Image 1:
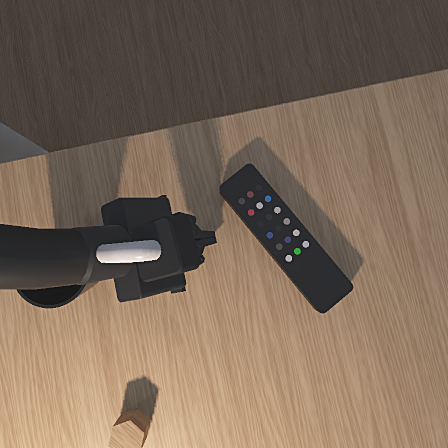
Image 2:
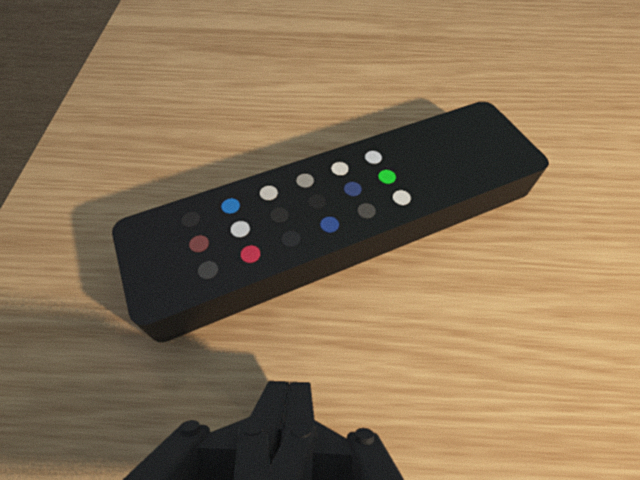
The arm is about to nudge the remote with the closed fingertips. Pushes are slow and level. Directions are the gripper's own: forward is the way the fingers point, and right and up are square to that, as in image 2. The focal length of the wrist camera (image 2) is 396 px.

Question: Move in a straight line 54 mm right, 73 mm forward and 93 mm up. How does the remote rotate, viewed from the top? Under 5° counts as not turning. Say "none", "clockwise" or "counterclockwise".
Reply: counterclockwise

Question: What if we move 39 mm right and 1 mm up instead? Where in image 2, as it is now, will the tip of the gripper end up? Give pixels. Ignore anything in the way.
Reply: (412, 415)

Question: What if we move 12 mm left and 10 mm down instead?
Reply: (250, 441)

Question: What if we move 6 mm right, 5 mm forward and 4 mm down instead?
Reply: (306, 418)
